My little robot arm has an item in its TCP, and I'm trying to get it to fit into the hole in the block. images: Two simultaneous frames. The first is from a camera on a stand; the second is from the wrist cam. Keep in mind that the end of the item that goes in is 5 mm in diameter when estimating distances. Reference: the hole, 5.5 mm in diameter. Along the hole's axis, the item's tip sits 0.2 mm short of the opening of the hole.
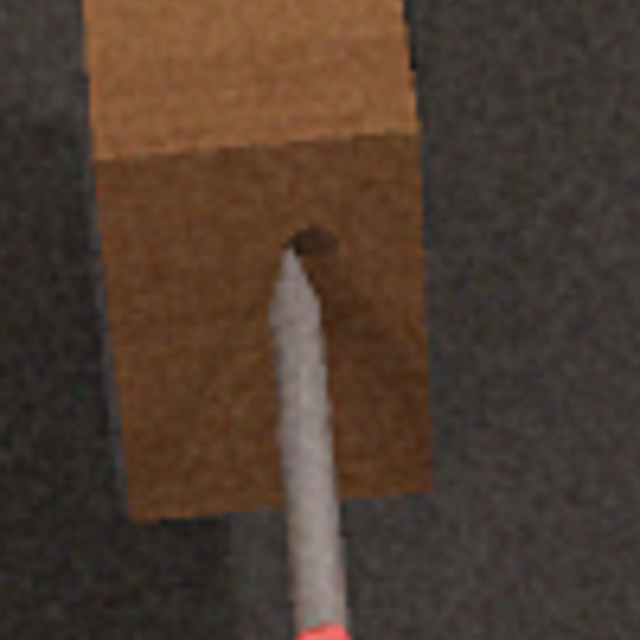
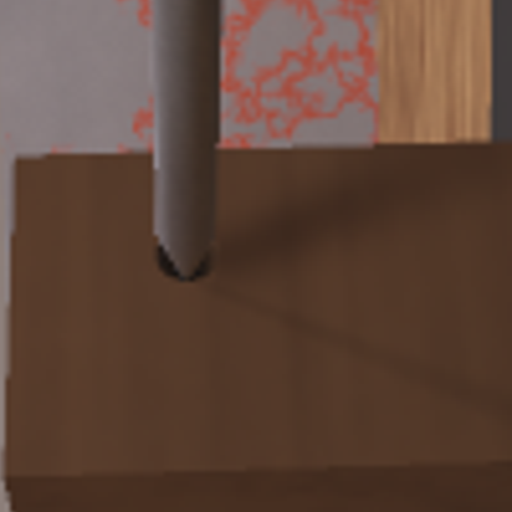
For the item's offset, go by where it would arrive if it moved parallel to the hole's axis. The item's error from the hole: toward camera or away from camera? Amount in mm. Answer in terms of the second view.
Toward camera, 2.4 mm.
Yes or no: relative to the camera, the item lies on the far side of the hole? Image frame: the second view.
No
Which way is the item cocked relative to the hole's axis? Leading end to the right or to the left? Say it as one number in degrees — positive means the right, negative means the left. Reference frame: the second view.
-1
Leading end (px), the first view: (289, 249)
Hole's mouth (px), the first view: (312, 246)
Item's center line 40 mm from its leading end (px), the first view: (317, 571)
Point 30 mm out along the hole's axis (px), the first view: (337, 479)
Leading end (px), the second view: (186, 276)
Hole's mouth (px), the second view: (187, 254)
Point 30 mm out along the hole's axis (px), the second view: (177, 34)
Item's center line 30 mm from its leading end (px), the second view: (186, 62)
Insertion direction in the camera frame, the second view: [0.01, 0.53, 0.85]
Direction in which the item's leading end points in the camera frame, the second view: [-0.01, 0.52, 0.85]
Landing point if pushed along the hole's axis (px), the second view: (186, 277)
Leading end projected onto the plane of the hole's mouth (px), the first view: (289, 248)
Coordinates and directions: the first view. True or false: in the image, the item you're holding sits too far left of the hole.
True
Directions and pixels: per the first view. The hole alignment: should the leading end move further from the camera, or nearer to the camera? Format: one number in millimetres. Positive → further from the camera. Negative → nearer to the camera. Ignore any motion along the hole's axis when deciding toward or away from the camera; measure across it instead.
+0.1
